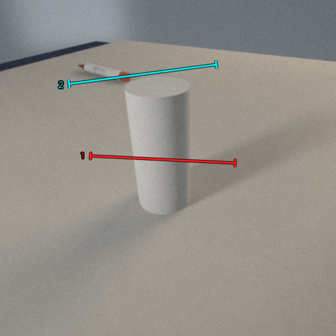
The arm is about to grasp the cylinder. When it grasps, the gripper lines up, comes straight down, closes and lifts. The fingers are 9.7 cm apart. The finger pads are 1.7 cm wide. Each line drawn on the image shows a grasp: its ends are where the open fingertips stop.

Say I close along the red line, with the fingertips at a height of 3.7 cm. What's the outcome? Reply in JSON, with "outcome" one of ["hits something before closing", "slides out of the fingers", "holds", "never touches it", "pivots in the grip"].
{"outcome": "holds"}
